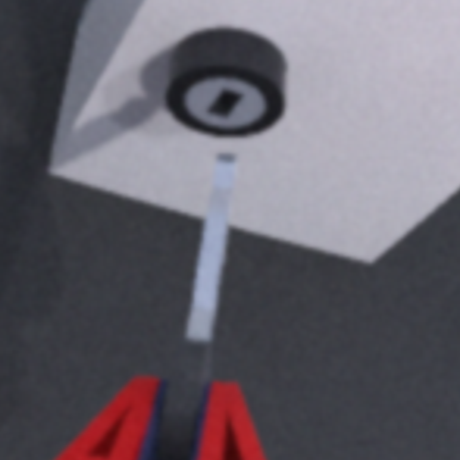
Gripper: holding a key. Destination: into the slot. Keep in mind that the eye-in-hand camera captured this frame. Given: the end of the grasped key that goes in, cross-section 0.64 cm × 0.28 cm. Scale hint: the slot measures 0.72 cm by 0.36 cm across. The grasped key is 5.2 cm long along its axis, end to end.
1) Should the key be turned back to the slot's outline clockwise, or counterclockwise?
clockwise
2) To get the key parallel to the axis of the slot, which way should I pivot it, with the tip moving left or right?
left
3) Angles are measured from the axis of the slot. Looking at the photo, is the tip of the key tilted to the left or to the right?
To the right.
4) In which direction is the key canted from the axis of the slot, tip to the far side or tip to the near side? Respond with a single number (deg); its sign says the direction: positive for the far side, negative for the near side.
0.6
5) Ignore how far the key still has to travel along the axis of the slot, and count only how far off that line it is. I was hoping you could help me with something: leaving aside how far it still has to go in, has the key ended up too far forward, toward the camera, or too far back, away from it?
forward
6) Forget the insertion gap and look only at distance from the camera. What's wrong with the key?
Too close to the camera.
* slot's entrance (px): (225, 103)
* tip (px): (228, 157)
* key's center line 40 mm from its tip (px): (186, 414)
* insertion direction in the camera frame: [0.05, -0.71, 0.70]
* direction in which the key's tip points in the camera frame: [0.11, -0.70, 0.71]
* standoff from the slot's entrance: 12.7 mm
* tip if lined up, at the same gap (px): (219, 171)
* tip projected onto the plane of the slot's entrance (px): (233, 88)
